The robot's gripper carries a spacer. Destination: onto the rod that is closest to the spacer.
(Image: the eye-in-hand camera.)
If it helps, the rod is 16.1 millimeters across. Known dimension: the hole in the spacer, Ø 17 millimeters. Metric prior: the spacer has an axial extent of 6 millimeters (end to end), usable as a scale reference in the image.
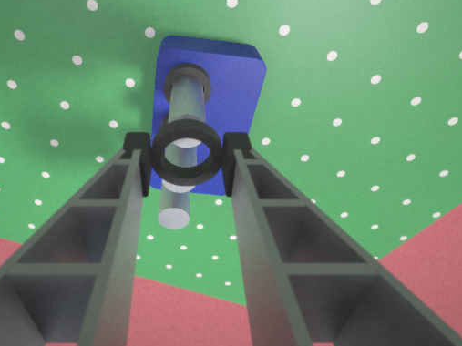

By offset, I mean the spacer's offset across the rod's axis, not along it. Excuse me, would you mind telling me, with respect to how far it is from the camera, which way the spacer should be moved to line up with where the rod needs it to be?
Farther from the camera
